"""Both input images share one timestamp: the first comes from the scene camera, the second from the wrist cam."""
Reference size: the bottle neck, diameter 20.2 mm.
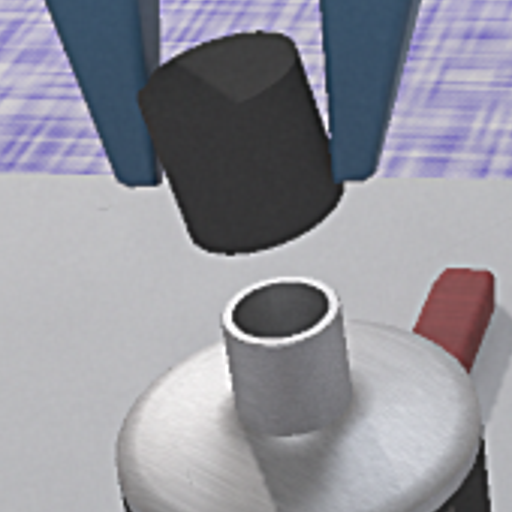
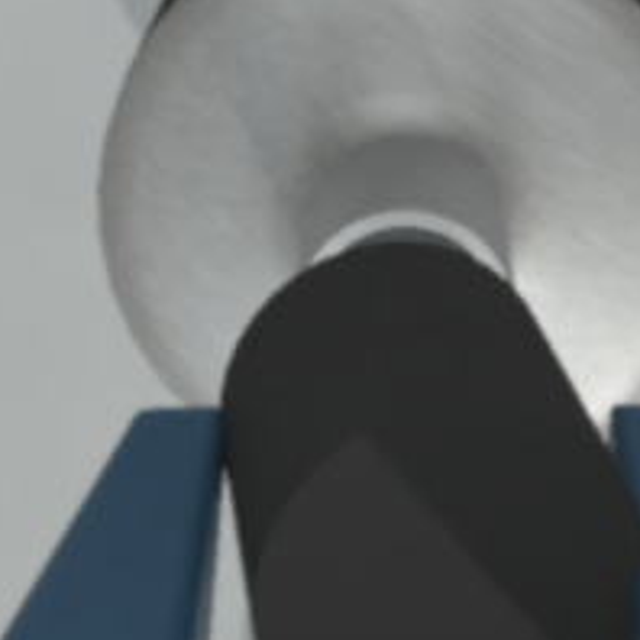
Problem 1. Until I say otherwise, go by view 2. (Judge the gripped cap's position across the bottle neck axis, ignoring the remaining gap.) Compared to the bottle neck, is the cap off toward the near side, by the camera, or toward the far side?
Toward the near side, 3.4 mm.
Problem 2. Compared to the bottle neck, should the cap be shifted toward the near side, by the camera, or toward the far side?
Toward the far side, 3.4 mm.
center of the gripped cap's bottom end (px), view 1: (267, 208)
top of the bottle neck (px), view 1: (280, 309)
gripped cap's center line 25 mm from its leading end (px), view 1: (218, 76)
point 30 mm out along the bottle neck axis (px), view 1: (257, 156)
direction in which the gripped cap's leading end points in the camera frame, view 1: [0.26, 0.86, 0.43]
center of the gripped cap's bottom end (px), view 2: (387, 401)
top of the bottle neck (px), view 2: (405, 314)
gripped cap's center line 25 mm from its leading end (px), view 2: (454, 589)
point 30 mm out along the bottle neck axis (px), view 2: (403, 497)
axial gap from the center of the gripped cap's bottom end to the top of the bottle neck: 22.1 mm
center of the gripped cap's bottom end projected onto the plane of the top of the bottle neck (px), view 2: (391, 278)
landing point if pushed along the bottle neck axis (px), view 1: (284, 321)
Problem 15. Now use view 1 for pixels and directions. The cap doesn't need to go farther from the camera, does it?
Yes, it does.
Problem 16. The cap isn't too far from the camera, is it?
No, it isn't.
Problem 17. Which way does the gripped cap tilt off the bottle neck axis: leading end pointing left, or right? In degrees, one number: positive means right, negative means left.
10
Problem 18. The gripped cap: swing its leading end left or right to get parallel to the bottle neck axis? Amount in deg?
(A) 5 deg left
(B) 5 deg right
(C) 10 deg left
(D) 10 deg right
C
